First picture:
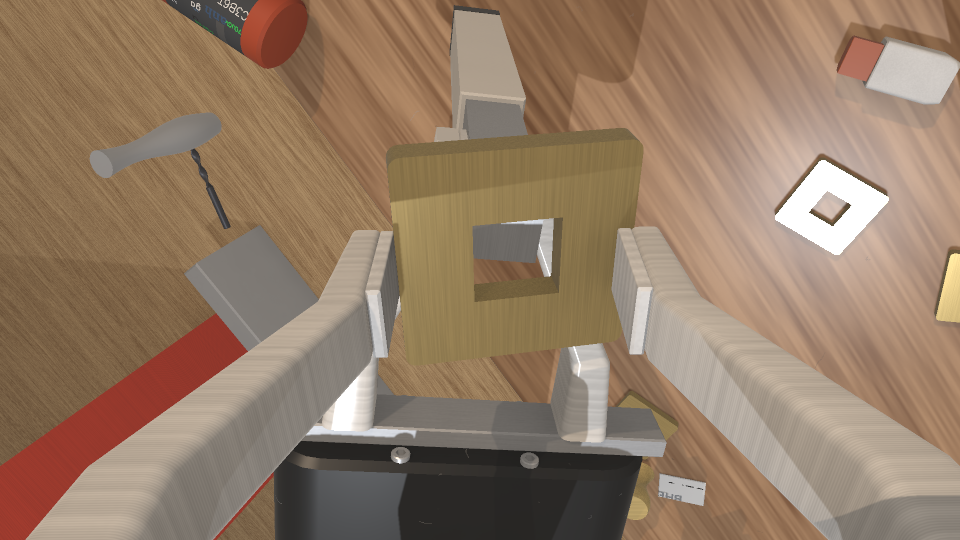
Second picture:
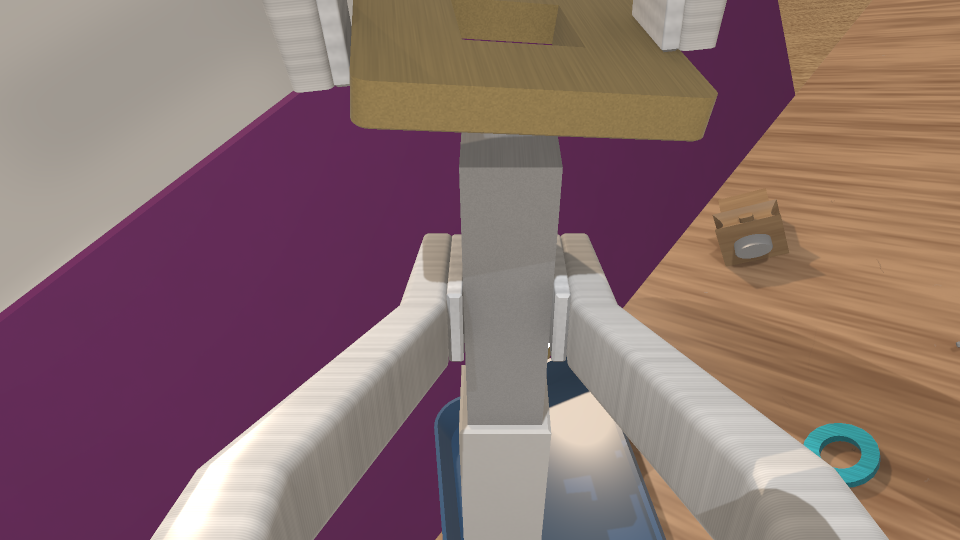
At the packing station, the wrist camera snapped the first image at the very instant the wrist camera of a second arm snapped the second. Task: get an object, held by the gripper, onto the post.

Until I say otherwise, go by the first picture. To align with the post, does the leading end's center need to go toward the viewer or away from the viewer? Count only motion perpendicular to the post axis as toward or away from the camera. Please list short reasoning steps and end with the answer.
The first picture: leading end at (511, 244), post at (505, 230)
The second picture: leading end at (508, 62), post at (509, 141)
Let g be the gap along the axis, d the offset away from the first picture's camera, and s the offset to the right in the first picture
s ≈ 0.5 mm
In the first picture it looks 2.7 mm out along the axis: 0.49 g + 0.87 d = 2.7
In the second picture it looks 10.7 mm out along the axis: 0.87 g - 0.46 d + 0.15 s = 10.7
Solving: g = 10.7 mm, d = -2.9 mm
So: away
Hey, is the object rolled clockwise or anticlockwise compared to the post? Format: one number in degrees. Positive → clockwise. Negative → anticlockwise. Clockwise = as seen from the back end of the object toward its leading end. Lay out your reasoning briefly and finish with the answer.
Across its leading end, its midline runs from (395, 256) to (621, 233)
Matched to the post, that would run from (395, 242) to (618, 247)
So it's rolled about 8° anticlockwise
So: -8
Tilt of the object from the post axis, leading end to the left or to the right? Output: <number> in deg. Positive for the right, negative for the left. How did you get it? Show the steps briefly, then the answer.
Leading end at (511, 244)
10 mm back along its center line: (522, 274)
If it were straight, that would be at (516, 274)
The difference has a component of 6.8 px to the right
At about 5.9 px/mm, that's 6.8 / 5.9 = 1.2 mm
Its back end leans asin(1.2 / 10) = 7° that way, so its leading end points to the left
So: -7
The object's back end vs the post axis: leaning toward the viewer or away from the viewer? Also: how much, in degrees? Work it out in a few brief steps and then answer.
If it were straight, the object would be seen about 31° from end-on
It's seen about 32° from end-on
Its back end leans 32 - 31 = 1° away from the viewer, so its leading end points toward the viewer
So: 1 degree away
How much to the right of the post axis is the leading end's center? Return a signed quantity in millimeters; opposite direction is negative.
0.5
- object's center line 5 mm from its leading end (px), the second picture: (513, 26)
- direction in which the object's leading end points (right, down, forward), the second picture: [-0.12, 0.77, 0.63]
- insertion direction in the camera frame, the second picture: [0.00, 0.77, 0.64]
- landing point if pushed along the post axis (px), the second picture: (507, 132)
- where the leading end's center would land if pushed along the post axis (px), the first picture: (506, 217)
